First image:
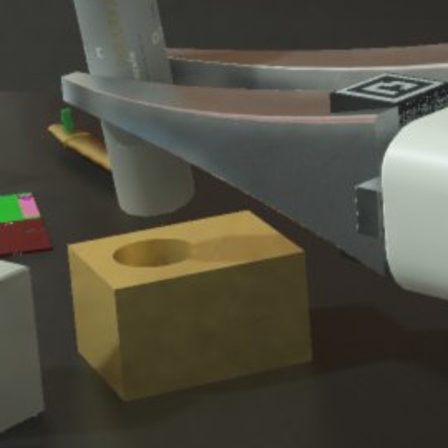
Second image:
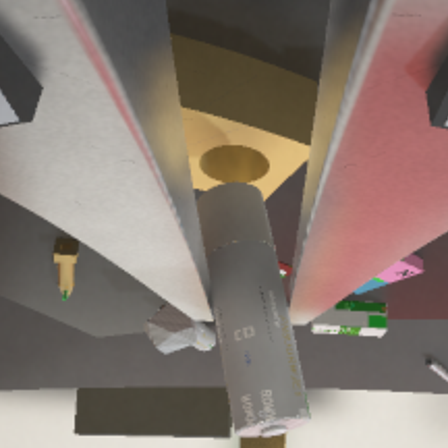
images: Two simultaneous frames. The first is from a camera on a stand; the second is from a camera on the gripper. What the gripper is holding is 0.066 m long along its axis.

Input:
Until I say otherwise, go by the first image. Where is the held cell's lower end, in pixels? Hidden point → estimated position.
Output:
(157, 197)

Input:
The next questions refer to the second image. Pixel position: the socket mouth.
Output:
(234, 165)

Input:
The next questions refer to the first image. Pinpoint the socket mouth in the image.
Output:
(154, 252)

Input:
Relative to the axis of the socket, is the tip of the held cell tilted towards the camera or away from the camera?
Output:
Away

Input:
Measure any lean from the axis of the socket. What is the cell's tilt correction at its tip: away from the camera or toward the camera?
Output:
The tip needs 11.9° toward the camera.

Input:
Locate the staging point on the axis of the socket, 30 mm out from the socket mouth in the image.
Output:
(144, 132)

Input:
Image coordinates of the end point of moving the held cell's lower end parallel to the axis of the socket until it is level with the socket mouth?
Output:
(162, 254)

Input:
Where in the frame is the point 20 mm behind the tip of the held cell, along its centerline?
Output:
(141, 123)

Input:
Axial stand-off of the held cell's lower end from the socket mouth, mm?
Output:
14.3 mm

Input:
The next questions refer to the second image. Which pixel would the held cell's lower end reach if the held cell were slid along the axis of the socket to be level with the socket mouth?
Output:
(232, 161)

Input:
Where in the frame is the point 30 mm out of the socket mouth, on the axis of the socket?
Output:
(227, 254)

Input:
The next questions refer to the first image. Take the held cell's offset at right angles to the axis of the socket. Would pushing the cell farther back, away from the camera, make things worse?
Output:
No

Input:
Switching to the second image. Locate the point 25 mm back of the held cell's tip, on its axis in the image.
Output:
(244, 277)

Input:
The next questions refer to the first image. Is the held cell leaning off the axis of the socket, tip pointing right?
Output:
Yes

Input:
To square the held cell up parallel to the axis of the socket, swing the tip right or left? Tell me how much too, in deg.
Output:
6.2° left

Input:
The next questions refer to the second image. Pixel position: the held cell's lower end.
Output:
(229, 201)
